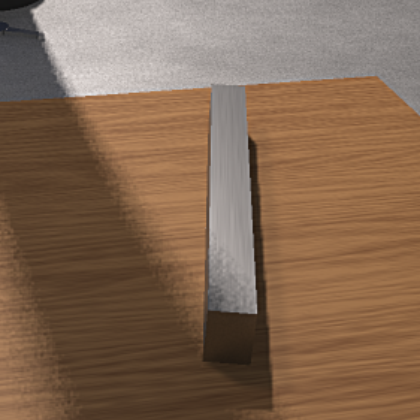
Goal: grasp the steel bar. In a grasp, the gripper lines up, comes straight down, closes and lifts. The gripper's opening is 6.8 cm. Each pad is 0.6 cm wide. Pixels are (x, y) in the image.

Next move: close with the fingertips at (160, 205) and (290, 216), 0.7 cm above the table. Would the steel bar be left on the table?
No
